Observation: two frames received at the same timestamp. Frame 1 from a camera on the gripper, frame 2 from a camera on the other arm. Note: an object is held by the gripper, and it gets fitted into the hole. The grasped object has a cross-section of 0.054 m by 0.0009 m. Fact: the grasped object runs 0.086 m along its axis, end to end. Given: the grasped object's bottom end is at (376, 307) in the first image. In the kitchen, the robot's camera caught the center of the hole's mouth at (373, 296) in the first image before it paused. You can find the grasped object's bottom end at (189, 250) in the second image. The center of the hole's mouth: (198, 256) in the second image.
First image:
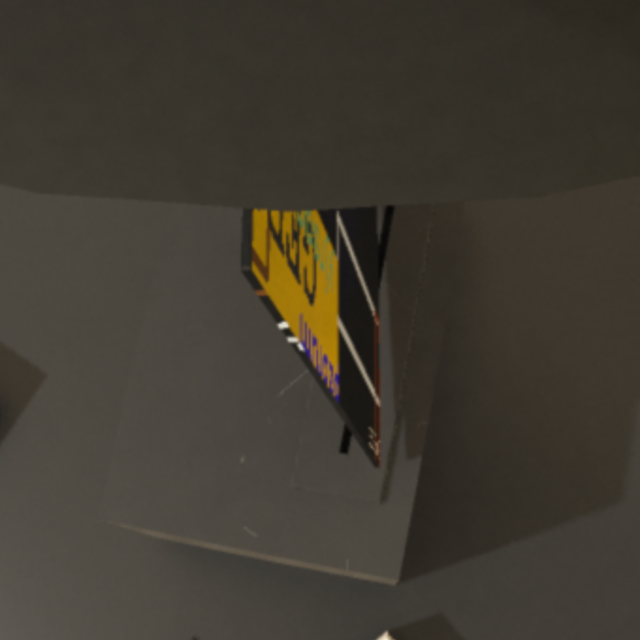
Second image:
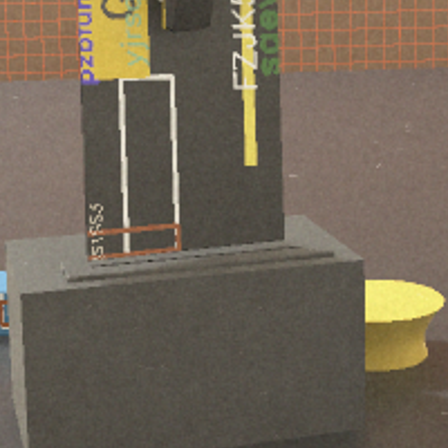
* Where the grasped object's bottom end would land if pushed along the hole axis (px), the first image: (376, 311)
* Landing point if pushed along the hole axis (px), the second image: (189, 258)

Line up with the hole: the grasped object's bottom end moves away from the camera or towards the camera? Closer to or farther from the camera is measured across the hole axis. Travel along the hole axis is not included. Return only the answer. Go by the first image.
Away

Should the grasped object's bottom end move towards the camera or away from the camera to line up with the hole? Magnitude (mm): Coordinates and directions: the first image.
2.6 mm away
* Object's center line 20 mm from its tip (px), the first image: (360, 262)

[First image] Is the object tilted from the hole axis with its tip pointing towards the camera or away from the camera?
Towards

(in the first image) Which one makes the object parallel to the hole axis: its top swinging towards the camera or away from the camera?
Towards

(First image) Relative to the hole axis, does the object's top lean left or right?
Left

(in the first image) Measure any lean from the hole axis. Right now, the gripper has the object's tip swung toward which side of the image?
Right
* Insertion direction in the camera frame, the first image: [0.09, 0.21, 0.97]

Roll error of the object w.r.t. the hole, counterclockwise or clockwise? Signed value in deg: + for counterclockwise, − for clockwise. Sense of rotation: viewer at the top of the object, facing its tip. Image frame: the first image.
10.9

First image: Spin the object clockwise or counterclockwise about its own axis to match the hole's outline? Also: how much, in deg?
10.9° clockwise

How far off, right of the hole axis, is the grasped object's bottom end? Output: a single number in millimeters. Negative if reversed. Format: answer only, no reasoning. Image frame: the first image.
0.4
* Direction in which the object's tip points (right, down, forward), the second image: [0.03, 1.00, 0.03]
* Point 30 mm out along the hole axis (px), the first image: (371, 231)
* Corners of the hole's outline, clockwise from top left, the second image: (94, 265), (296, 246), (298, 247), (95, 267)
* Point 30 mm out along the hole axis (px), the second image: (195, 140)
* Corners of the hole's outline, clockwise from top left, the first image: (394, 156), (403, 157), (349, 449), (339, 448)
